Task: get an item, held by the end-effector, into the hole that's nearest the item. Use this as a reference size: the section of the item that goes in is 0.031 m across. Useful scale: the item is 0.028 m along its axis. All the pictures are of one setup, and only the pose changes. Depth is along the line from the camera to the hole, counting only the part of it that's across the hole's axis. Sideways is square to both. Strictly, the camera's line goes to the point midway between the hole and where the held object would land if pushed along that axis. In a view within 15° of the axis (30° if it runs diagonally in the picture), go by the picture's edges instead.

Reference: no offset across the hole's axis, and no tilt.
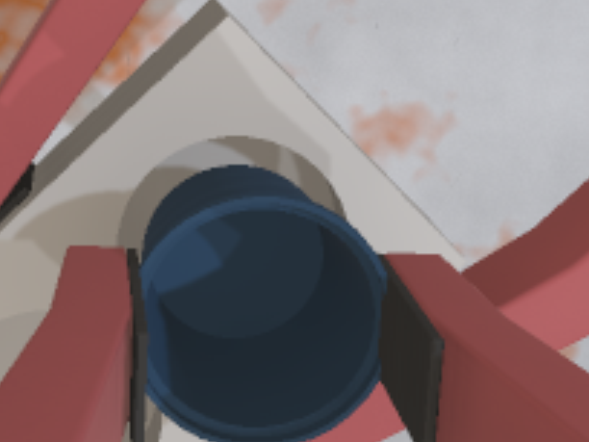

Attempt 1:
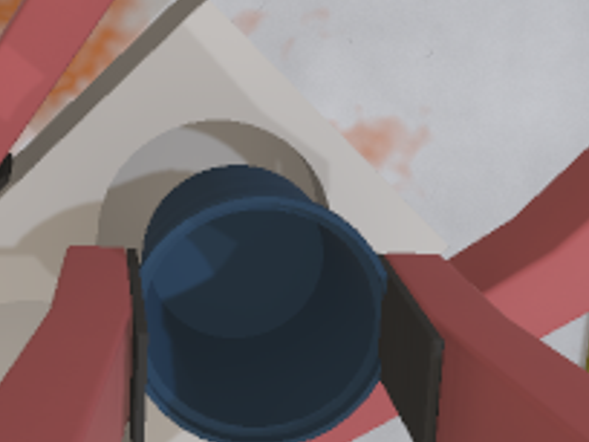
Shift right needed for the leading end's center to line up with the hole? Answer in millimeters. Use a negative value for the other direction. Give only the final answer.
-1.7
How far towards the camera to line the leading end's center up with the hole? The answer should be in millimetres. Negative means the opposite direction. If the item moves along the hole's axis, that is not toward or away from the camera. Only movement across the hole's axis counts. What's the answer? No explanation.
4.1

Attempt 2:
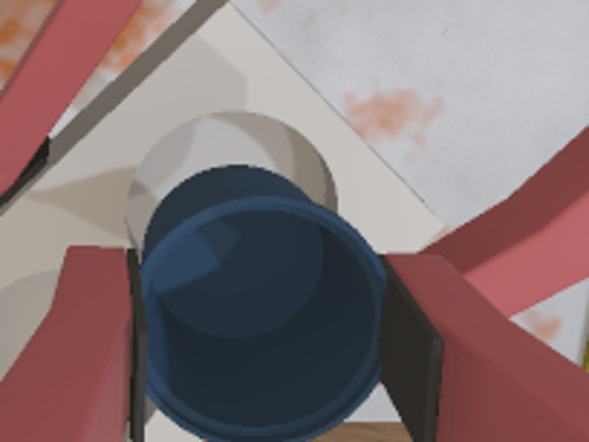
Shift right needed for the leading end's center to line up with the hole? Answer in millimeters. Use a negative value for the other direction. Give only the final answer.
2.0
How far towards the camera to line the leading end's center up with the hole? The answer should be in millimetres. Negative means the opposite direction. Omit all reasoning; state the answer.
-1.5

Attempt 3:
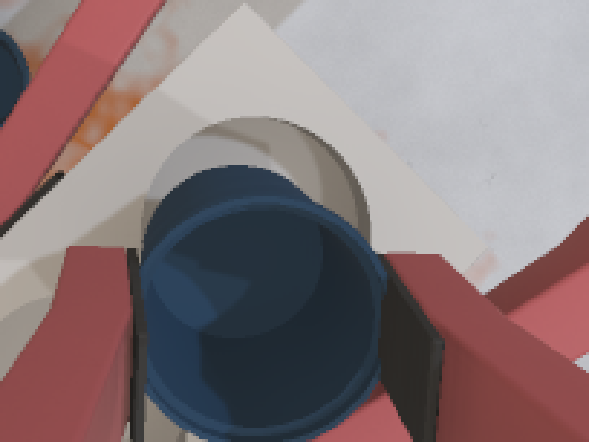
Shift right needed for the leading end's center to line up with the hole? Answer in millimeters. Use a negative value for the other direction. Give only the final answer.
4.2
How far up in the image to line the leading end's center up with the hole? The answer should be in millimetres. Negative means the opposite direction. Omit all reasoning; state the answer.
3.2

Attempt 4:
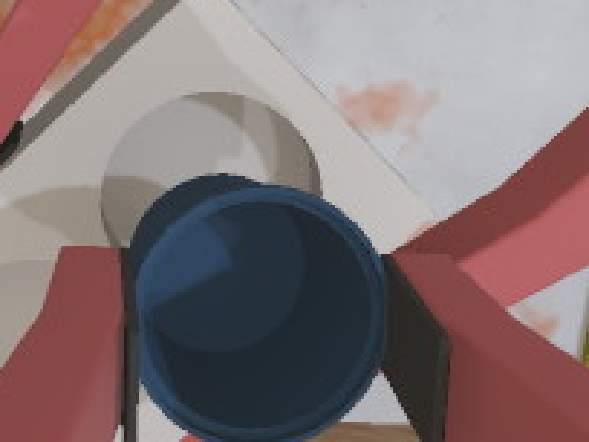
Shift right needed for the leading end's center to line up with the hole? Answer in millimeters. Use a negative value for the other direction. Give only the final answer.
2.3
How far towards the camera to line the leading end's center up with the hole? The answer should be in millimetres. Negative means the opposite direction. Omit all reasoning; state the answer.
6.5

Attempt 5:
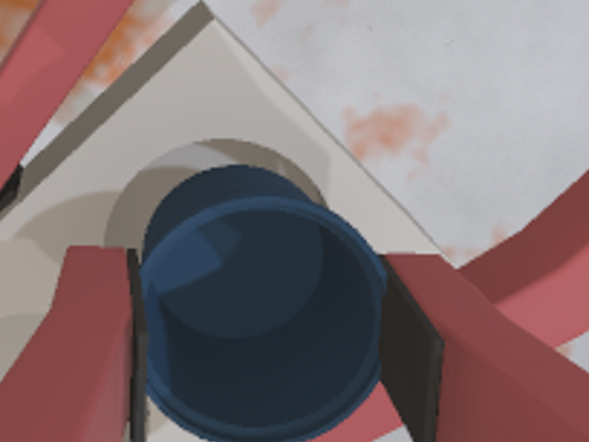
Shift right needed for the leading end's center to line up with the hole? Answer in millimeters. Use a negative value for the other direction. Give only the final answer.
-2.3

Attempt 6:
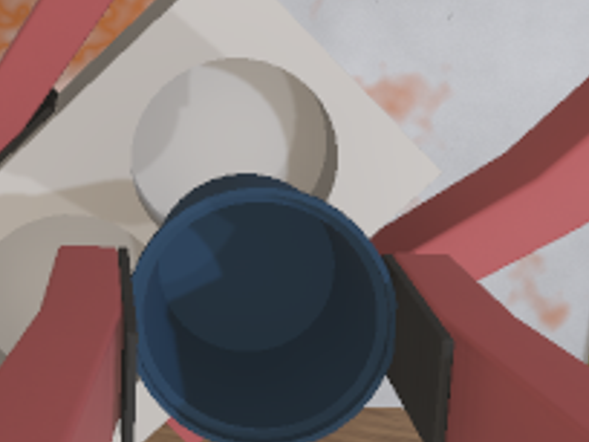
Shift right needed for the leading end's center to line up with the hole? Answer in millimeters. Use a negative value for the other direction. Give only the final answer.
5.0
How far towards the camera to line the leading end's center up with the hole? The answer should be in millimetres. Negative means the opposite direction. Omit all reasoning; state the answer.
8.8

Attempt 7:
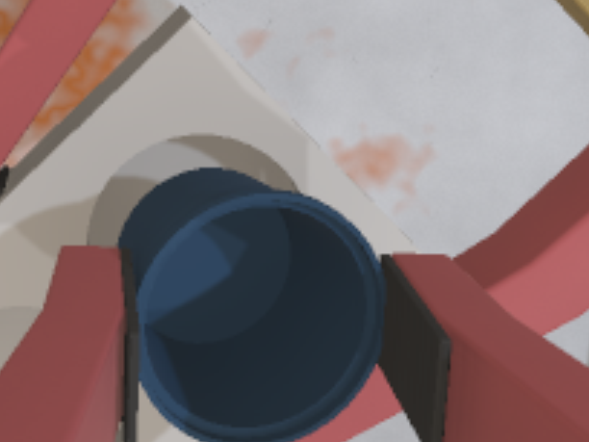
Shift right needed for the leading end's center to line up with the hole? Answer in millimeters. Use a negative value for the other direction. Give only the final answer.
-0.2
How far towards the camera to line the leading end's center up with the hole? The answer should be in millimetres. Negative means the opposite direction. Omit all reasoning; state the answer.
-0.5
